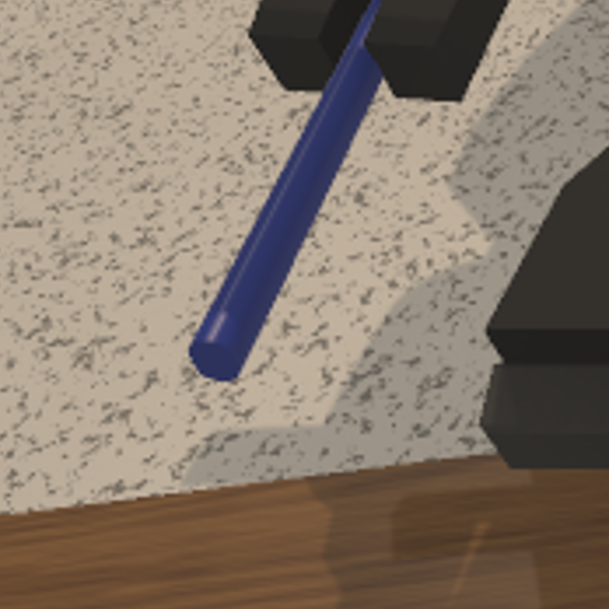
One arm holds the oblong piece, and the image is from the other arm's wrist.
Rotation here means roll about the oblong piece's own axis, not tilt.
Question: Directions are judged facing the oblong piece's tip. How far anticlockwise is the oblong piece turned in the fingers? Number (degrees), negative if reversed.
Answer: 1
